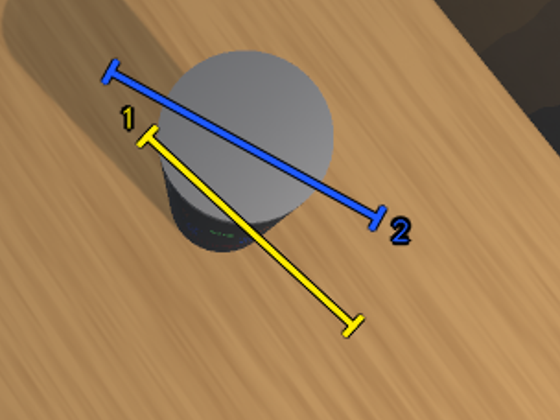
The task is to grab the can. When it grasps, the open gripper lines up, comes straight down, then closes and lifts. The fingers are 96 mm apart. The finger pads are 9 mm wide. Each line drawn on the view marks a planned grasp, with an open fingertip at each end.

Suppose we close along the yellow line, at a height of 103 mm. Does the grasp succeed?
No.
